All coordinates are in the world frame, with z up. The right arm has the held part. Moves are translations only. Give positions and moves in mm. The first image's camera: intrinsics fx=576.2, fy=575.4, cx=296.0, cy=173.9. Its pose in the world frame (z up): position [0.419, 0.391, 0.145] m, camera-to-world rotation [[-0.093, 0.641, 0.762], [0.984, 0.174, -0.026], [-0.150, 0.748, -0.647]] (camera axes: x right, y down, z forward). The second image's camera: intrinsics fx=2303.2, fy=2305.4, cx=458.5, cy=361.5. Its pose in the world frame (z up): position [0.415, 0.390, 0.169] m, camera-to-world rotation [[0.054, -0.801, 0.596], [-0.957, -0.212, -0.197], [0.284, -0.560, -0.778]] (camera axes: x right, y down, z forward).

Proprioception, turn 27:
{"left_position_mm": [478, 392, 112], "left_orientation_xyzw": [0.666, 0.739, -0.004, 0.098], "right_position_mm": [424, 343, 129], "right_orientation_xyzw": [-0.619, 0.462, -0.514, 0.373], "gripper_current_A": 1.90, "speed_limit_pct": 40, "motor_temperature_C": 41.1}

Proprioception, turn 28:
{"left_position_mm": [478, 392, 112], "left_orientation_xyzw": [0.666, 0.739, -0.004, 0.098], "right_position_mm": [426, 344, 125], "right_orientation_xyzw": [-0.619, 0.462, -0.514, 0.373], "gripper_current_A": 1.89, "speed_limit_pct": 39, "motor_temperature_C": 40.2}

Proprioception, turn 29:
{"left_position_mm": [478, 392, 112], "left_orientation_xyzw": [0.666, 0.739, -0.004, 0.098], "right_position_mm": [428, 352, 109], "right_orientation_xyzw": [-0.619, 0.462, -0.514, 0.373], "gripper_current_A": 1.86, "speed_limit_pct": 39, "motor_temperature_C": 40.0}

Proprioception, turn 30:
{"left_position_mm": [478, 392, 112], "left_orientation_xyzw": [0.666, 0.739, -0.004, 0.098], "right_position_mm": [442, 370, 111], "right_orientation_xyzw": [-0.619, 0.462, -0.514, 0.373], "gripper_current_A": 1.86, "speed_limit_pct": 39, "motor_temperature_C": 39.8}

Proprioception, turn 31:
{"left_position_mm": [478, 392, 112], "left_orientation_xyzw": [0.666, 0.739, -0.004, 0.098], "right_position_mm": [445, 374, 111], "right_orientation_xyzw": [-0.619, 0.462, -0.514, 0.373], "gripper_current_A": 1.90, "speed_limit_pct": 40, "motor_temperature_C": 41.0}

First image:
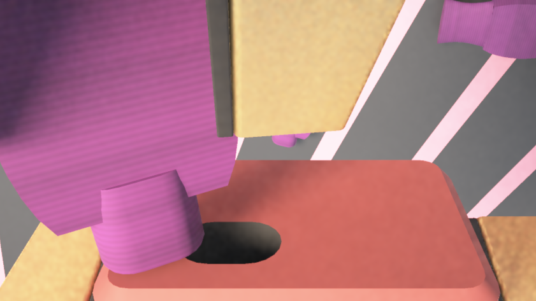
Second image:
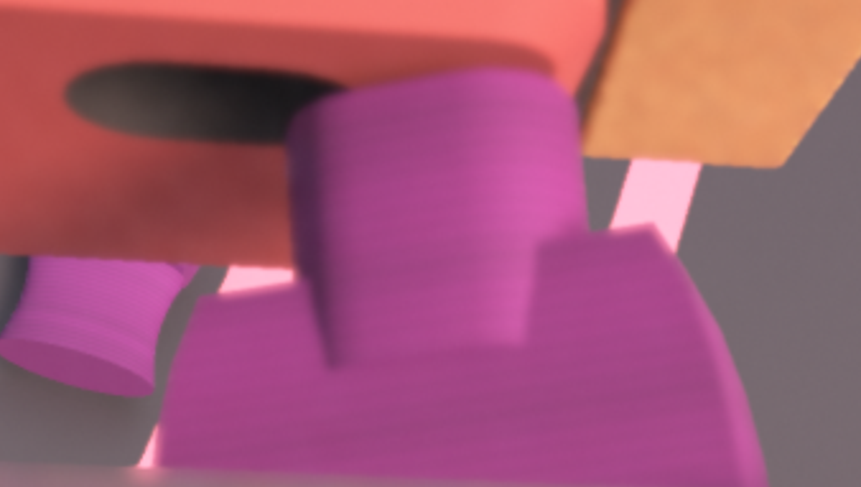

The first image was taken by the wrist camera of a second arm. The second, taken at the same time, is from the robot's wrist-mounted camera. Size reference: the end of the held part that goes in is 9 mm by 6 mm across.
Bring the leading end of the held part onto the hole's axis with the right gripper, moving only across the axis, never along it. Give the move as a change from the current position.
[0, 6, -2]
